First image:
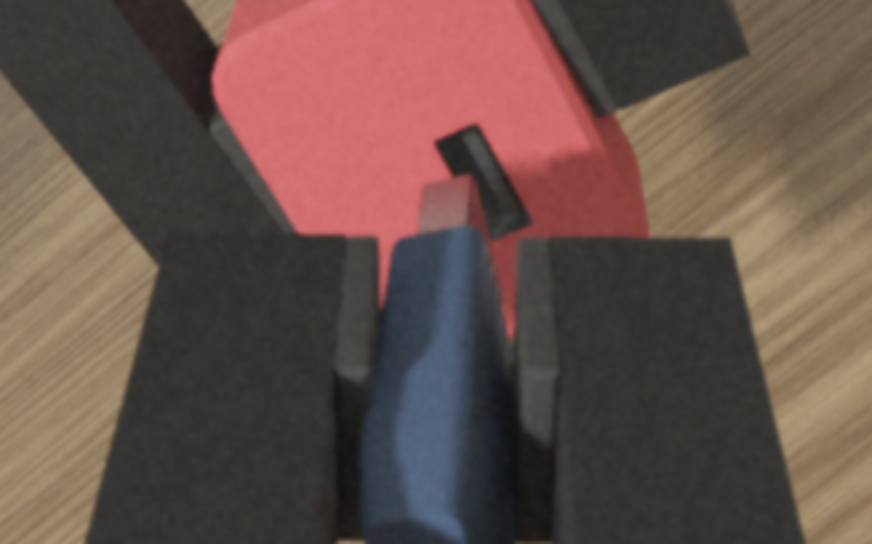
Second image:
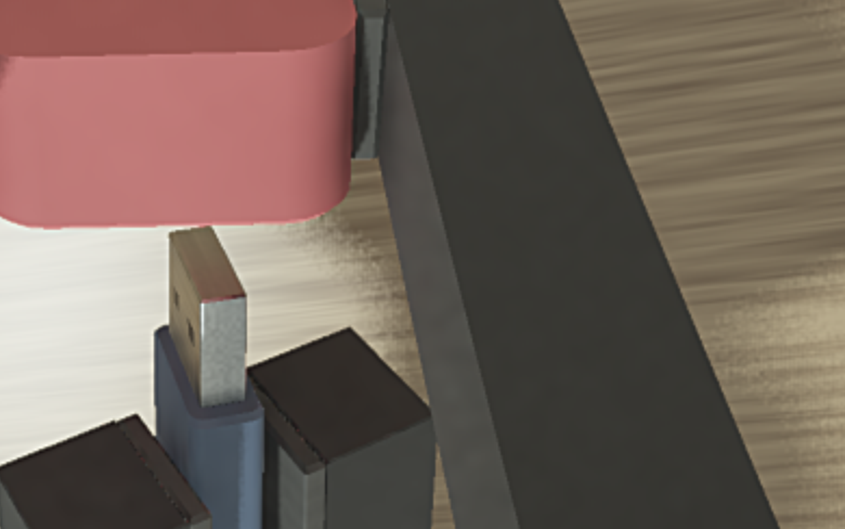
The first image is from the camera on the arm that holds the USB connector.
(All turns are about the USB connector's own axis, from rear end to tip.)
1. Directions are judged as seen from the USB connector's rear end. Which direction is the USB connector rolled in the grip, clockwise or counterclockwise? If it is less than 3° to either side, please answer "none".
Counterclockwise

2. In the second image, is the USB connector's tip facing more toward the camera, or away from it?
Toward

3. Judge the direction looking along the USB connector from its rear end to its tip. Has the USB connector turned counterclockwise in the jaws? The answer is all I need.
Yes
